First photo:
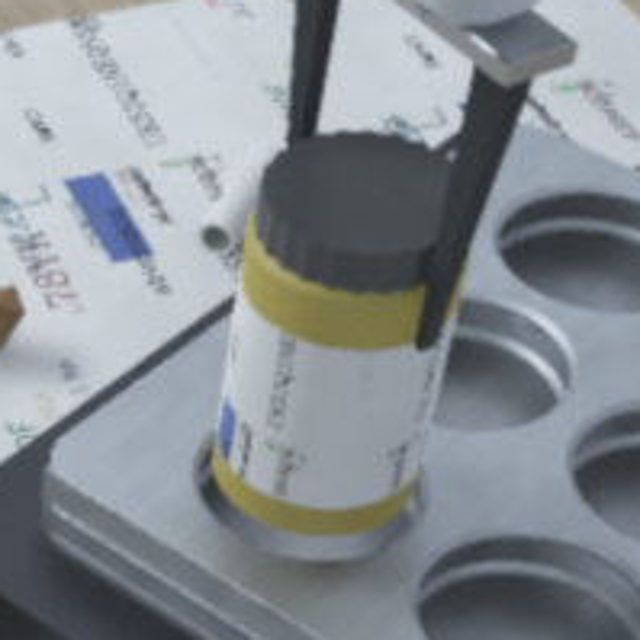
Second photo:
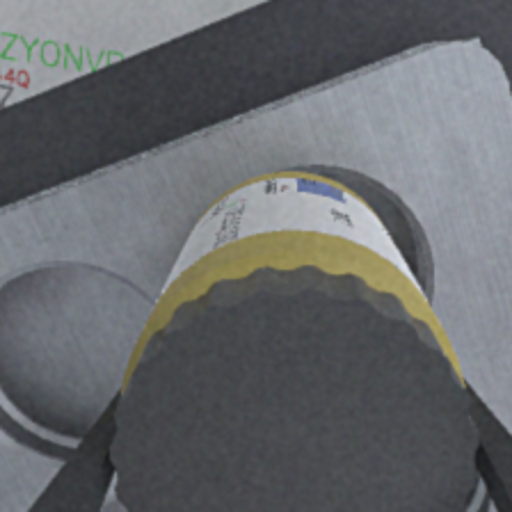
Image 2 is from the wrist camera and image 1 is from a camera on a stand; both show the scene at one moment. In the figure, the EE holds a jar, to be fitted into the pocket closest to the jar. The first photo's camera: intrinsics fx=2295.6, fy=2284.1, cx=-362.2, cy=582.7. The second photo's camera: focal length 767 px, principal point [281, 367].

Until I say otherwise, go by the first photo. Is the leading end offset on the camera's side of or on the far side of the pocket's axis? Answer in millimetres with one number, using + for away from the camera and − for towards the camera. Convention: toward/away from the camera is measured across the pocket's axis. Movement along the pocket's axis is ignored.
-9.0
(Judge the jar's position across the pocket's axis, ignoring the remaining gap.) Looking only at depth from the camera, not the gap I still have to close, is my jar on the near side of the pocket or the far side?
It's on the near side.
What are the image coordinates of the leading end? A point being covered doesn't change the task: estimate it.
[312, 472]
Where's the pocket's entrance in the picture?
[309, 479]
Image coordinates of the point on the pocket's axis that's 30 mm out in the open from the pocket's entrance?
[325, 399]
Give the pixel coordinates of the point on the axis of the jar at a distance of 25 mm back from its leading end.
[325, 404]
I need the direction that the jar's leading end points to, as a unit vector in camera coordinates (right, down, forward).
[0.07, 0.69, 0.72]
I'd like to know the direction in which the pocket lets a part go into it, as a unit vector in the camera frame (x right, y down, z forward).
[0.07, 0.69, 0.72]
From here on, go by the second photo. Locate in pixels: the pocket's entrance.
[314, 287]
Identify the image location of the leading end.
[288, 278]
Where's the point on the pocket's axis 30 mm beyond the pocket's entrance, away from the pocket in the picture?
[320, 324]
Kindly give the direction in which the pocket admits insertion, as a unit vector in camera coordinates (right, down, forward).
[0.00, -0.38, 0.92]
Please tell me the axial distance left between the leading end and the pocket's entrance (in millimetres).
11.1
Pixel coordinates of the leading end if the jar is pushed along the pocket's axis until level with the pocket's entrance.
[288, 267]
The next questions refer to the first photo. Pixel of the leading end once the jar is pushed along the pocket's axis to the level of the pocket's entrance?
[306, 501]
